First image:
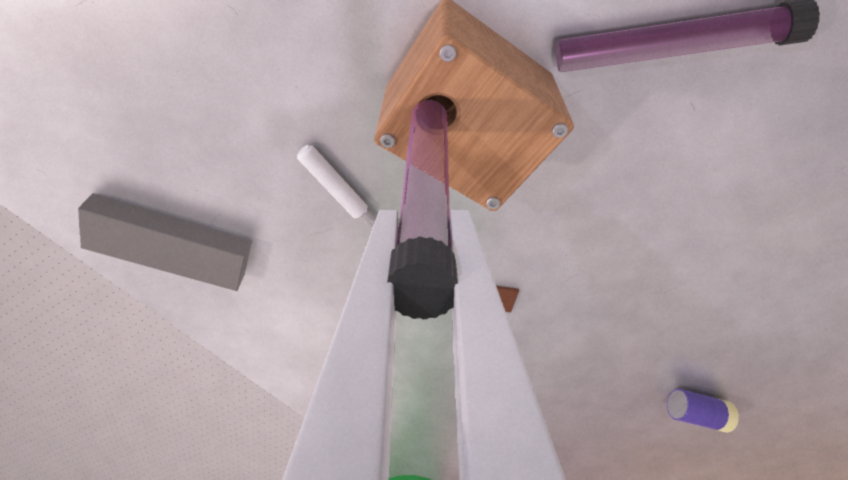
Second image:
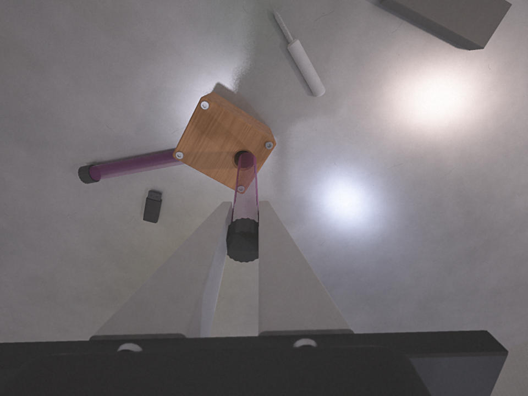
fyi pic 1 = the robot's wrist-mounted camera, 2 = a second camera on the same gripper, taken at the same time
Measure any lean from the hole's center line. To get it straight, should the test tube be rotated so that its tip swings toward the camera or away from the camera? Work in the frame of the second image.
Away from the camera
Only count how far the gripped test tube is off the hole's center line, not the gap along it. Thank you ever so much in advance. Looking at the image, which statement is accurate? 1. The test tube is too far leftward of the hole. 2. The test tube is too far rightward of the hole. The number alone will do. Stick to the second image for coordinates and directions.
2
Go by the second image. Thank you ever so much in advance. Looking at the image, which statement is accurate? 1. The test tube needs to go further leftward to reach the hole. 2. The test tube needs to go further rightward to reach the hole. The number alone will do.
1
